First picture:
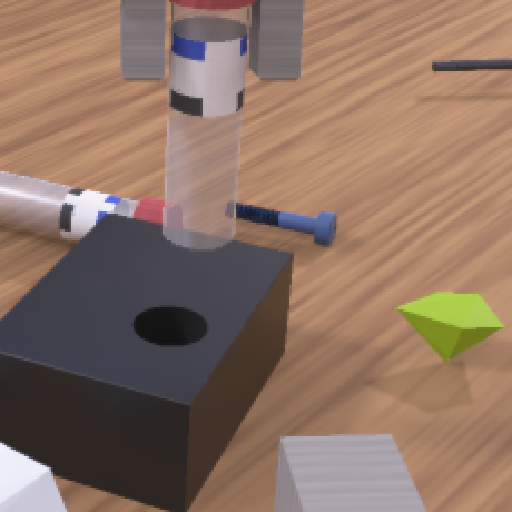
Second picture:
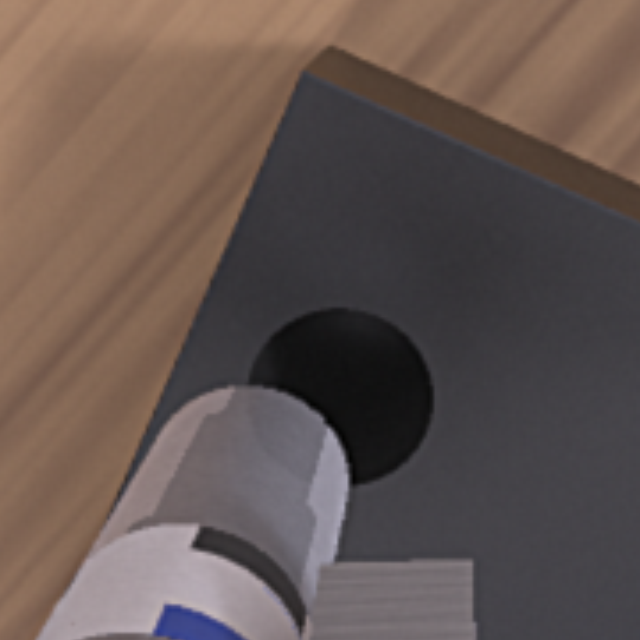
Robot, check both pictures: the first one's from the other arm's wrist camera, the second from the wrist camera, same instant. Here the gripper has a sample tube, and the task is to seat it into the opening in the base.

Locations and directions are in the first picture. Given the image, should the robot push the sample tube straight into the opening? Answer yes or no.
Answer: No. Move the sample tube 5.9 mm left. Then slide it straight in.
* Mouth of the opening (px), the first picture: (170, 325)
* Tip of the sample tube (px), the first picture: (198, 235)
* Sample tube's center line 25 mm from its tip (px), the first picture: (203, 141)
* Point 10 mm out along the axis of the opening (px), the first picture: (171, 292)
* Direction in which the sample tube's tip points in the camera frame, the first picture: [0.00, 0.87, 0.48]
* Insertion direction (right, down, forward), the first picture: [0.00, 0.87, 0.48]
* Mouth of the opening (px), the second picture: (340, 398)
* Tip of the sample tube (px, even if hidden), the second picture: (249, 477)
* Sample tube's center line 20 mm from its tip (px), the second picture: (216, 562)
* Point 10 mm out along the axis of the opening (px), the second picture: (332, 427)
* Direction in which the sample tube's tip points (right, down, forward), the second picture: [-0.03, -0.22, 0.98]
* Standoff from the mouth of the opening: 26.5 mm
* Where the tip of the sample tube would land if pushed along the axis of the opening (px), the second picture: (282, 394)
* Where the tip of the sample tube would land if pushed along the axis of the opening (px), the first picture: (193, 327)
